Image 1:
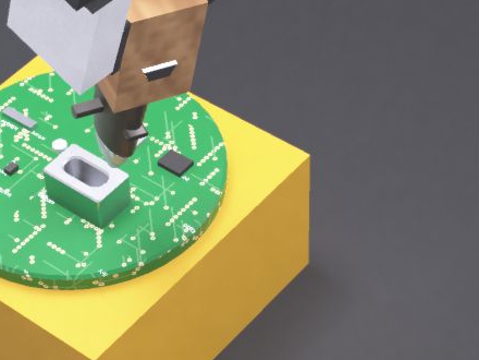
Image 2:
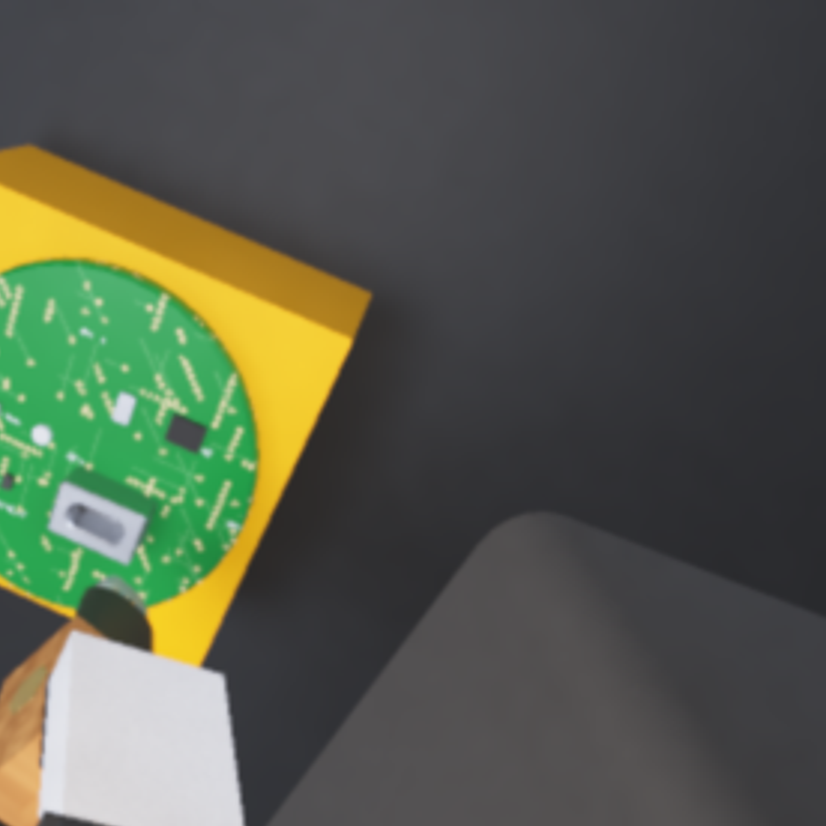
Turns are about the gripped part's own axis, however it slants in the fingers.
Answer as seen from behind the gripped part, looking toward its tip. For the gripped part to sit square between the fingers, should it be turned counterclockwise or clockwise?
counterclockwise

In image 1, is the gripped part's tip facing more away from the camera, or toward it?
away
